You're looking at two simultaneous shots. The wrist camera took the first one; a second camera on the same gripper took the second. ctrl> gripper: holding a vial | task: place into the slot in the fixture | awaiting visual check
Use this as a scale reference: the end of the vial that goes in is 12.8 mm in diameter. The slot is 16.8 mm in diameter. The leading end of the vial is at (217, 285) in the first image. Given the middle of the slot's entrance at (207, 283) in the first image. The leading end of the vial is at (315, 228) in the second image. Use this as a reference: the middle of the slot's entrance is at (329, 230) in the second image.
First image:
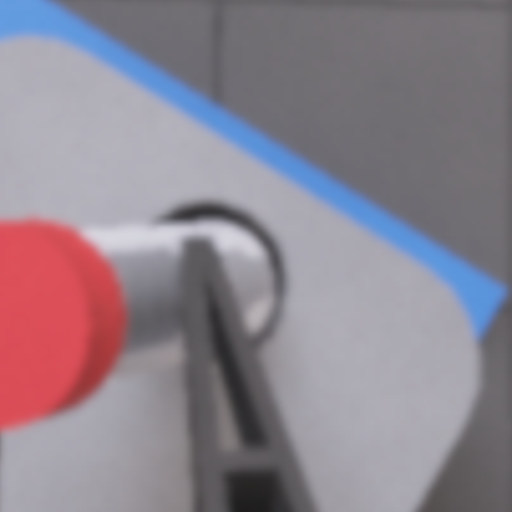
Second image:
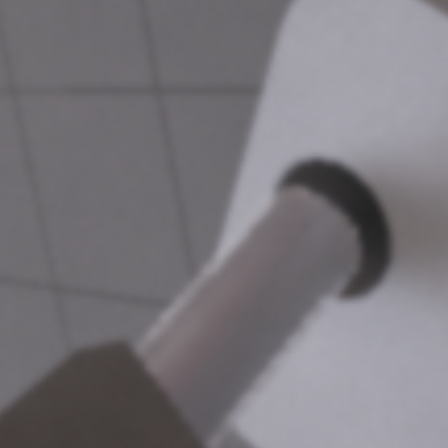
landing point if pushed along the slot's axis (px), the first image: (215, 284)
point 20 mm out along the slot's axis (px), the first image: (220, 292)
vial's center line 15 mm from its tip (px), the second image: (242, 317)
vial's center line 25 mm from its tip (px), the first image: (137, 299)
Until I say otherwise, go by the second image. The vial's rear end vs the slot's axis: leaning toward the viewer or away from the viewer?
away
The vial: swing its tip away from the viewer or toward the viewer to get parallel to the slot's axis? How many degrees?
7 degrees away
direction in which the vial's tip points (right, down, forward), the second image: [0.59, -0.65, 0.49]
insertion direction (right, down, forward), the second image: [0.72, -0.33, 0.61]
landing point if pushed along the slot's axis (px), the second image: (328, 222)
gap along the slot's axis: 2.2 mm
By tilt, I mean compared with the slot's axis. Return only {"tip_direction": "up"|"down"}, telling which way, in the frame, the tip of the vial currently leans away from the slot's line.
{"tip_direction": "up"}
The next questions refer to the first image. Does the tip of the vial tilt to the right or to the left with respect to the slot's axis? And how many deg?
21 degrees right
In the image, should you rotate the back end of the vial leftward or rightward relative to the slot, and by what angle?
Rightward, 21°
